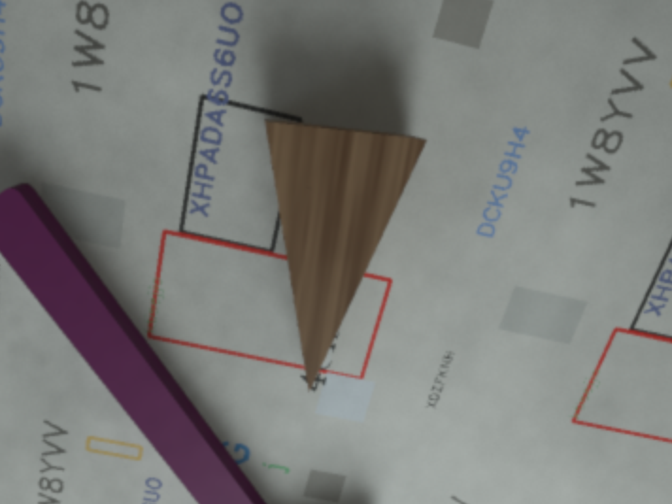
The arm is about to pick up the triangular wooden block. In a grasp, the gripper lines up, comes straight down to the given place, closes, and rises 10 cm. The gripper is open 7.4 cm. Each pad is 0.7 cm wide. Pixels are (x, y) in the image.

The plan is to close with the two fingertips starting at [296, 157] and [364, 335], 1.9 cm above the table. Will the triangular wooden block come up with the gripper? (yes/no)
no
